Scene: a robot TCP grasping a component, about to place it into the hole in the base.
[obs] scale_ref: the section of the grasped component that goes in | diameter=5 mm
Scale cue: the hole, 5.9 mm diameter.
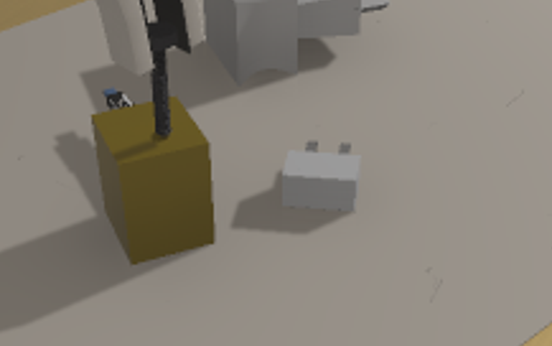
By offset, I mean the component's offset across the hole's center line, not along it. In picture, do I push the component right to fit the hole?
No
